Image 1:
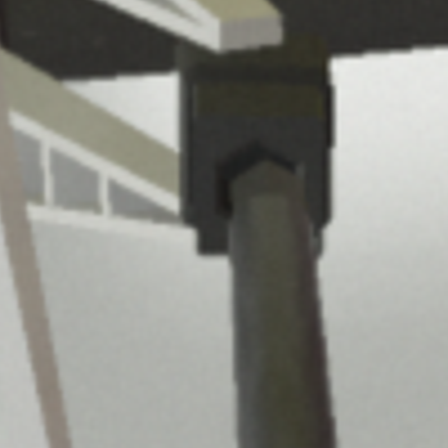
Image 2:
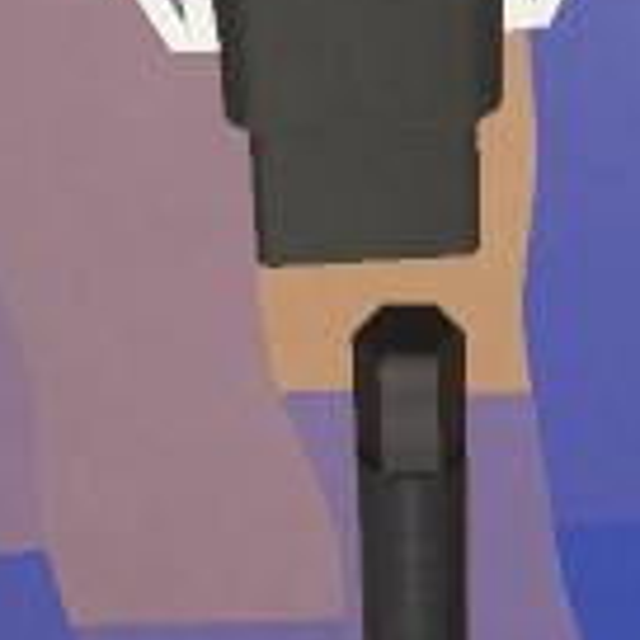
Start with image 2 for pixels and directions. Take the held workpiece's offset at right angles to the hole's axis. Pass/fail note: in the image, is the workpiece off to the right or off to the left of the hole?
Off to the right
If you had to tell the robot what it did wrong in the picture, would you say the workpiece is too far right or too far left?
I'd say it's too far right.
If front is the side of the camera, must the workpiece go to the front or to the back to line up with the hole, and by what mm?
To the front, 0.8 mm.
